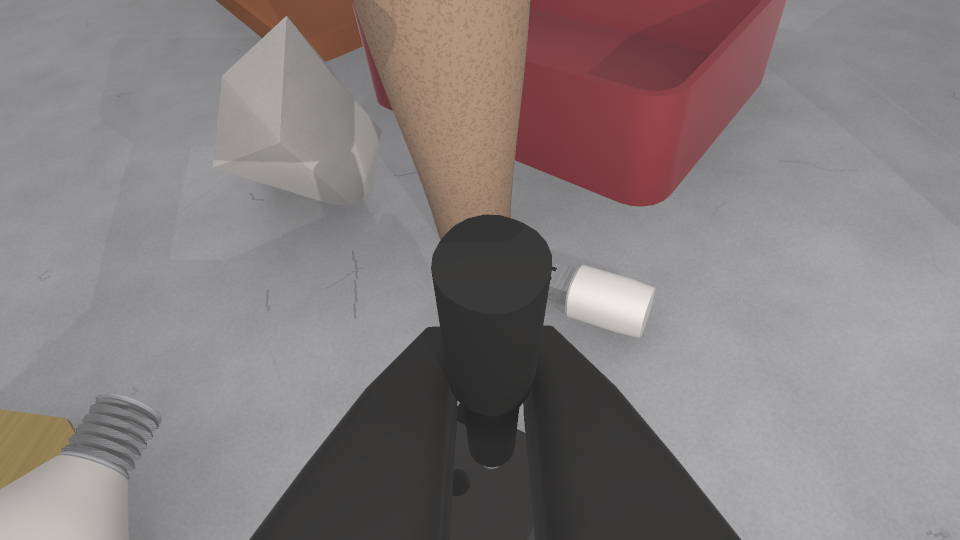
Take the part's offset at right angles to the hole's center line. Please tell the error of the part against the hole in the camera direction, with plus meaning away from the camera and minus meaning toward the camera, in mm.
+0.9 mm
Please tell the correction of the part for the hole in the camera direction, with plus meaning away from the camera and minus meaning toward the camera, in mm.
-0.9 mm
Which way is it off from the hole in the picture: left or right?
Right
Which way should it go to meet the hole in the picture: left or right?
Left
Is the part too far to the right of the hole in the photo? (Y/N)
Y
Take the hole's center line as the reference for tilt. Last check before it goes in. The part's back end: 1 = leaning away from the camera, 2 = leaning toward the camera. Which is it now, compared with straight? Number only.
2
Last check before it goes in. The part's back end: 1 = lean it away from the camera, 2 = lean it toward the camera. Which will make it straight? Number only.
1
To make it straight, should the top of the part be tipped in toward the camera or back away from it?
It should be tipped 9 degrees back away from the camera.
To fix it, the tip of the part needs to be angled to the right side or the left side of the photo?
It needs to be angled to the right side.
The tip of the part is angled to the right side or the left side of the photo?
It is angled to the left side.
